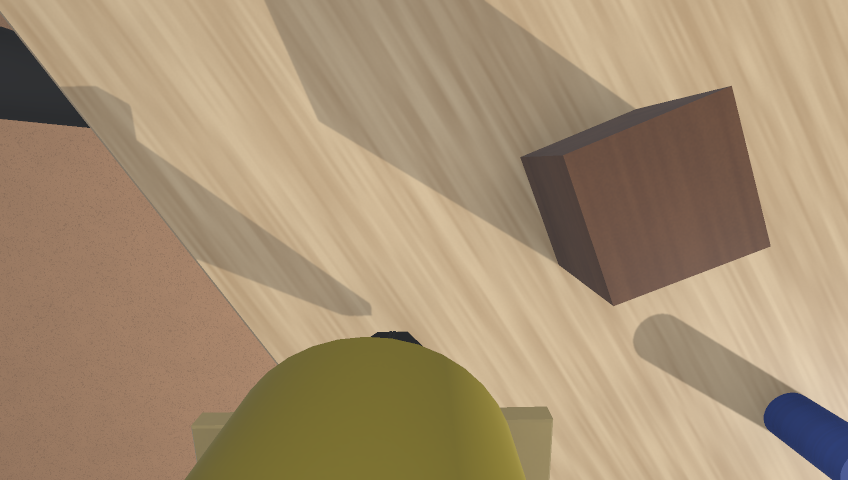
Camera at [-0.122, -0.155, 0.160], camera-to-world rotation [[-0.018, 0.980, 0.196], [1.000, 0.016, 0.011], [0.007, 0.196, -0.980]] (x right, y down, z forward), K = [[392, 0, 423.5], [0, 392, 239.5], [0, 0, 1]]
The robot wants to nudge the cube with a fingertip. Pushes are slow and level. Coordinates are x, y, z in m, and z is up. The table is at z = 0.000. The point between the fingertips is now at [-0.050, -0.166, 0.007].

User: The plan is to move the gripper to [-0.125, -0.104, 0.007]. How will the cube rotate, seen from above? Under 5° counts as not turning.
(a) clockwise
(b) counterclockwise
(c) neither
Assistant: a
